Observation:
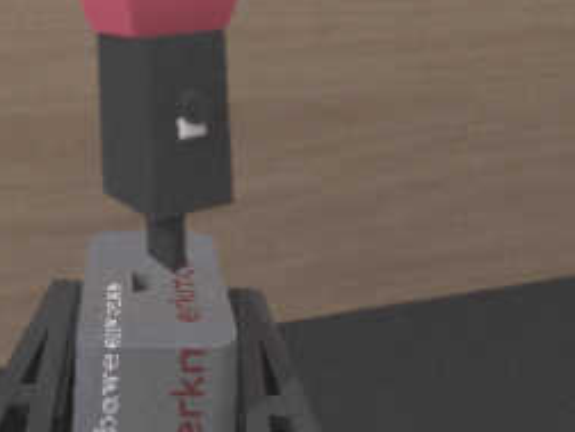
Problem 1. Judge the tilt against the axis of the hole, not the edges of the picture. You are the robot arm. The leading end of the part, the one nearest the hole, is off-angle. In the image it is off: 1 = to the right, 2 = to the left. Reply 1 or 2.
1

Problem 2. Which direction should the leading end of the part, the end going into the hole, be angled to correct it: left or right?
left

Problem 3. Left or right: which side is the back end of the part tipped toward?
Left

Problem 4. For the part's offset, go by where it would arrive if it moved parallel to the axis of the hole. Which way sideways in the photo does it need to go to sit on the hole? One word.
left

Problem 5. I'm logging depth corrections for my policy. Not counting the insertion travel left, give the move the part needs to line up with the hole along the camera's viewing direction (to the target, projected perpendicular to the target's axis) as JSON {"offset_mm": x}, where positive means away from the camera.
{"offset_mm": 41}

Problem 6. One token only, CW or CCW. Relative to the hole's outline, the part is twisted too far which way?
CCW

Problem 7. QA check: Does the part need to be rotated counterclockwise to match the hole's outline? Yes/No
No
